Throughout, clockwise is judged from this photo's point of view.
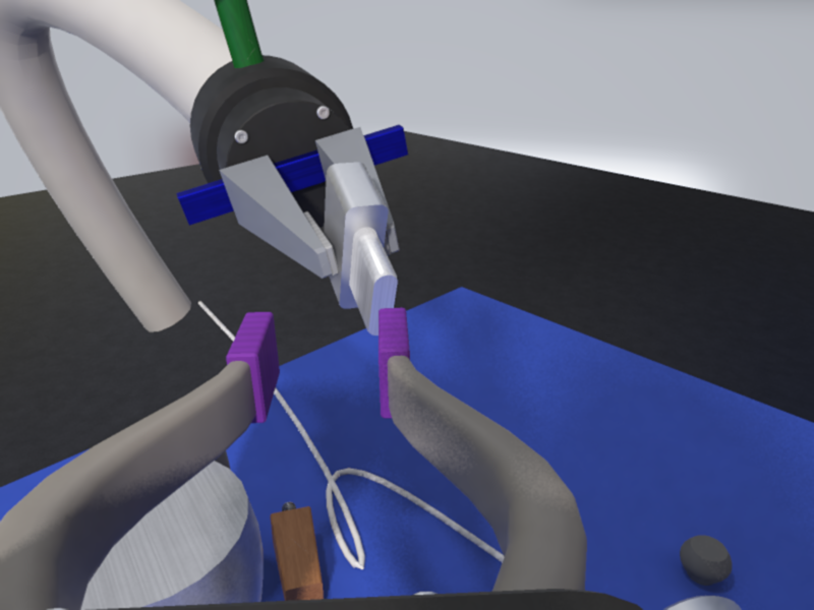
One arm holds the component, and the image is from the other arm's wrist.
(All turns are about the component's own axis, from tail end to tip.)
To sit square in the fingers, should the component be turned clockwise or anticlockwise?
Anticlockwise
